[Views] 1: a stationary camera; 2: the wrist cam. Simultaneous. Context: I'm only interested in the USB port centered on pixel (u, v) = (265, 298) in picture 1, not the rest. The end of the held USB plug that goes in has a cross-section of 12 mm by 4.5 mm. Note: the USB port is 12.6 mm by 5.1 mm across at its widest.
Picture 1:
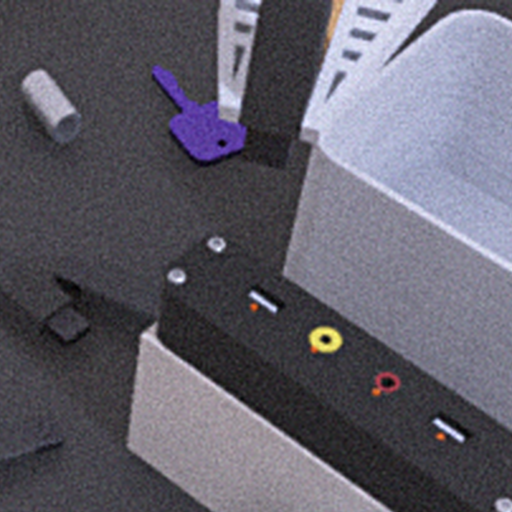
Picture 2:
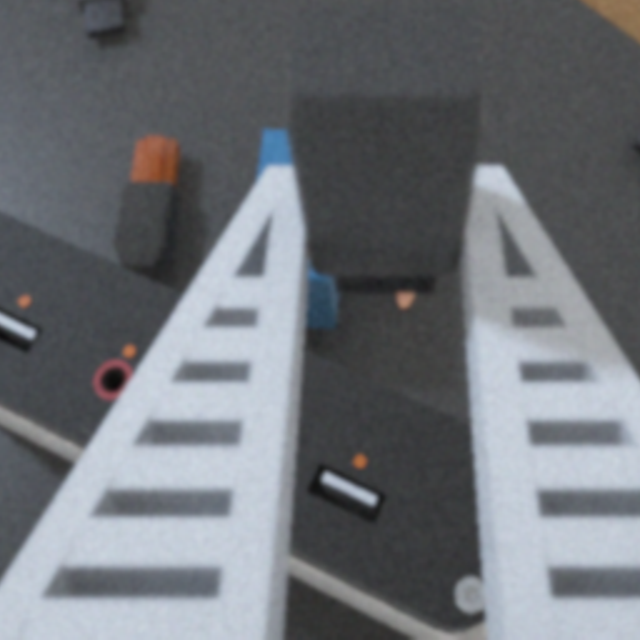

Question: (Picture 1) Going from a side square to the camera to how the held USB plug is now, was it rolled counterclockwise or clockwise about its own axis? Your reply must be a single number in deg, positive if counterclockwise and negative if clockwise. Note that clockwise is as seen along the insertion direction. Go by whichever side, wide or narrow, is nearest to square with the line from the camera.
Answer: -8

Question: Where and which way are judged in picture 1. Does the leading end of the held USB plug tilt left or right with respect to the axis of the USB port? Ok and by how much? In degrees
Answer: 0°

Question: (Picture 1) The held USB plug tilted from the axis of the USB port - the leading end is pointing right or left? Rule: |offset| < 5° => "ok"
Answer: ok

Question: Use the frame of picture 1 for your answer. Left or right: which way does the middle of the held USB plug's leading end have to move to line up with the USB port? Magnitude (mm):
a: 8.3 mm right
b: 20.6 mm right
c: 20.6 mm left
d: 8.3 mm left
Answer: a

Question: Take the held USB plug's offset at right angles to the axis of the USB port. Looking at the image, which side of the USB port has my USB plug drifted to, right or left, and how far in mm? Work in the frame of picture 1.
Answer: Left, 8.3 mm

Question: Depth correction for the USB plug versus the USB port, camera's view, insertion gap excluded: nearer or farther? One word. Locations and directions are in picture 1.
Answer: farther

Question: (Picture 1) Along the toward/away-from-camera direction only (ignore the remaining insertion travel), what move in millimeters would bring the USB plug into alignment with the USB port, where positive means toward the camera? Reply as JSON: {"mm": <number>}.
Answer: {"mm": -14.0}

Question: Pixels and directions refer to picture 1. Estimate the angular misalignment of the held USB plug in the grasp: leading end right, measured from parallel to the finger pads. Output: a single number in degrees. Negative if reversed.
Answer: 0

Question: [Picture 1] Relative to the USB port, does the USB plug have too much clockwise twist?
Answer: No.
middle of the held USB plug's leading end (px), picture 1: [264, 159]
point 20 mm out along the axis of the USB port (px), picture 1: [277, 247]
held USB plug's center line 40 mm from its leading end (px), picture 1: [292, 22]
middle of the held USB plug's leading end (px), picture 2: [384, 276]
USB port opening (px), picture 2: [346, 493]
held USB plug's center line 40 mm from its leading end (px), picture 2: [385, 111]
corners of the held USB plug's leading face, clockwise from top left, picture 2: [336, 258], [433, 258], [434, 294], [335, 294]
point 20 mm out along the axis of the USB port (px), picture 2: [342, 471]
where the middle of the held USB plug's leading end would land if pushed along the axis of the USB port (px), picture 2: [384, 399]
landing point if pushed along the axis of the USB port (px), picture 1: [230, 328]

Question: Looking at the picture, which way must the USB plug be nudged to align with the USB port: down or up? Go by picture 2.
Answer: Down

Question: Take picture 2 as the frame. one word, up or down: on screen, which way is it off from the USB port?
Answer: up
